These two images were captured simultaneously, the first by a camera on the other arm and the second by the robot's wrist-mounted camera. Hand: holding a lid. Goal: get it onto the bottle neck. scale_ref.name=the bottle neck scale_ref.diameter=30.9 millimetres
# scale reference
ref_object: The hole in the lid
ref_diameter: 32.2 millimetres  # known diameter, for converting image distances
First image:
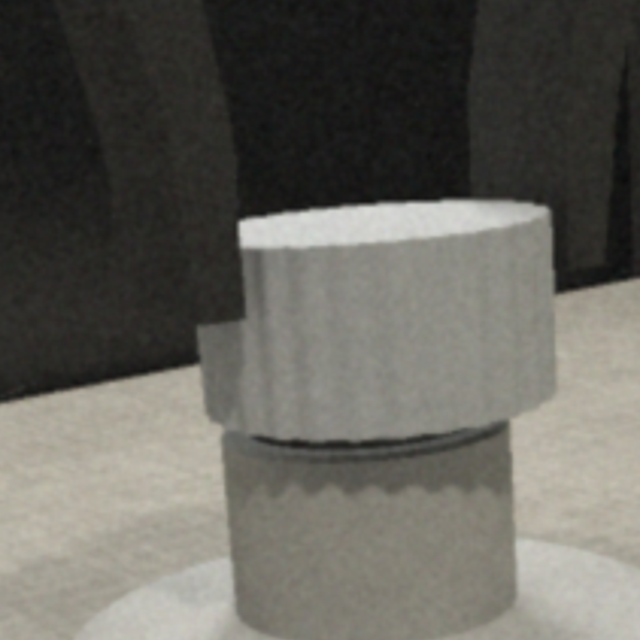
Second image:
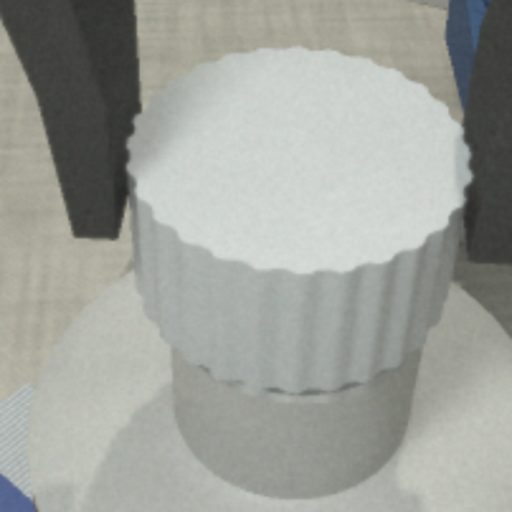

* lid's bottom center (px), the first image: (379, 398)
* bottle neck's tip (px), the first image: (363, 420)
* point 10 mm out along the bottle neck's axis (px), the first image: (357, 328)
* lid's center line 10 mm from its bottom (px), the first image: (373, 304)
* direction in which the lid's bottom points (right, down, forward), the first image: [0.08, 0.97, 0.25]
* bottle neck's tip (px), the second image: (299, 293)
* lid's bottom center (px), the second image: (292, 266)
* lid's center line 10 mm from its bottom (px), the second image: (296, 205)
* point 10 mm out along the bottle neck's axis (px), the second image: (303, 234)
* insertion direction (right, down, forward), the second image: [-0.05, 0.73, 0.68]
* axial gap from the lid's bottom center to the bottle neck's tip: 0.0026 m
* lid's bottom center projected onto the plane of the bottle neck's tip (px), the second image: (291, 281)
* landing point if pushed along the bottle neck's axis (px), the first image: (380, 422)

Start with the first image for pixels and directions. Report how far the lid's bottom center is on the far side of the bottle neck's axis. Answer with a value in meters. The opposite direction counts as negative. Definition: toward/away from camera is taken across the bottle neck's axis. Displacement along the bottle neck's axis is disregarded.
-0.0012

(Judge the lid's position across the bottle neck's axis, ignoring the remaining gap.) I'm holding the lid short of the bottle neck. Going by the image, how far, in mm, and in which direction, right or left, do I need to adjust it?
1.8 mm, left

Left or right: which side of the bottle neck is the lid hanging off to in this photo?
right

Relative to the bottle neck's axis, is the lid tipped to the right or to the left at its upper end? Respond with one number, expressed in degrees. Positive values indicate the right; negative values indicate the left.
0.0

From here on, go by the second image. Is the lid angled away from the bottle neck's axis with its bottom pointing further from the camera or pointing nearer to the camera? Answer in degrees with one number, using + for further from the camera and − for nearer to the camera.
0.0

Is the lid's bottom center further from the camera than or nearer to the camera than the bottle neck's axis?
further

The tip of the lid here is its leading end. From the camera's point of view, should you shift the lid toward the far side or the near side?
The near side
